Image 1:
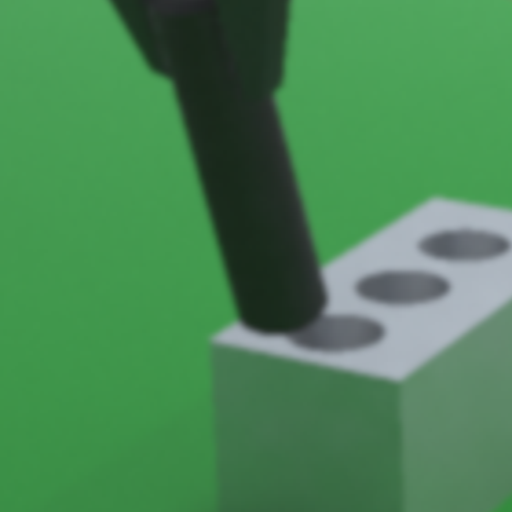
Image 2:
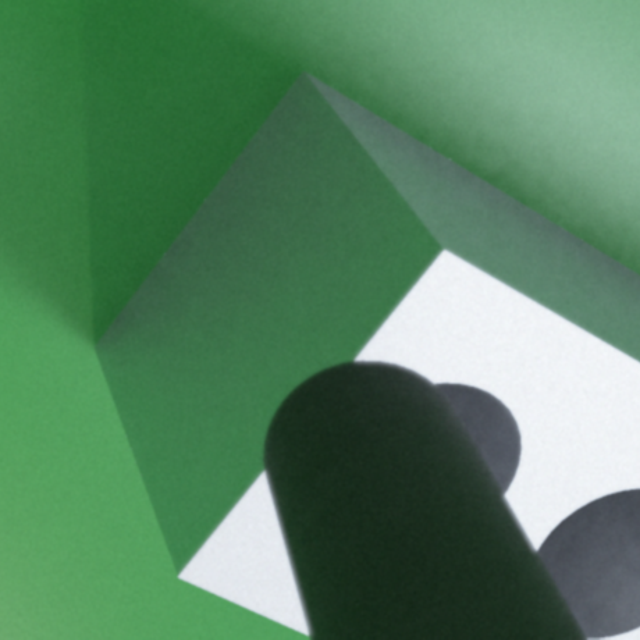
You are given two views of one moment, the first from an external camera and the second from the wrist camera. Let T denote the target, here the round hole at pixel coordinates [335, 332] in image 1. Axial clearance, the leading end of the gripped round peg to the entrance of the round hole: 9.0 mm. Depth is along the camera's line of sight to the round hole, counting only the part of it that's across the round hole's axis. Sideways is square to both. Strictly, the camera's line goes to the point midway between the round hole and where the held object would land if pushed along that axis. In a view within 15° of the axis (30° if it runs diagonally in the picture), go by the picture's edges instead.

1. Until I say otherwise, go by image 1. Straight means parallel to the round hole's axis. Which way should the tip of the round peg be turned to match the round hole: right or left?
Left

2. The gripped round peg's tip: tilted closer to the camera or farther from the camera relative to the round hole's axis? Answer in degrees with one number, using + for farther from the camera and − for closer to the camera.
11

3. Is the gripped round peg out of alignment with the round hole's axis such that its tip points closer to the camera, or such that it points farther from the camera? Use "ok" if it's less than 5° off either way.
Farther

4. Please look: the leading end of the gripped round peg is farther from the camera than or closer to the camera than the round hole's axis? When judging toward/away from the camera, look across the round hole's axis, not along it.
Closer

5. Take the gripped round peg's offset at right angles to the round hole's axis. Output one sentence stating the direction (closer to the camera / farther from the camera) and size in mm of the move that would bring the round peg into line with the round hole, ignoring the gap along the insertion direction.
Move it 12.1 mm farther from the camera.

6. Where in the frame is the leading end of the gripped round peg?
[285, 315]

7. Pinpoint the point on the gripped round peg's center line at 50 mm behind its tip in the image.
[228, 109]

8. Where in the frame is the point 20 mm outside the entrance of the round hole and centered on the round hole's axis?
[331, 243]

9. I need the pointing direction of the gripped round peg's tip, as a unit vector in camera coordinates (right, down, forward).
[0.25, 0.91, 0.34]

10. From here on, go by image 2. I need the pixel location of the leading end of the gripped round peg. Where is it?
[360, 445]

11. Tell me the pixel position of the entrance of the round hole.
[425, 467]

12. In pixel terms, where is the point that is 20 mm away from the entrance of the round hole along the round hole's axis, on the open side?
[504, 593]

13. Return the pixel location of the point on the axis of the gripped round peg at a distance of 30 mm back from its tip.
[427, 605]

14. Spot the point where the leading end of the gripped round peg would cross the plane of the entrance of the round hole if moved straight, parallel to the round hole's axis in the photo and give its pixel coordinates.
[330, 393]

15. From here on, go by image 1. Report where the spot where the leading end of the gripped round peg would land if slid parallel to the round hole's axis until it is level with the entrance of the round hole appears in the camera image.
[287, 355]
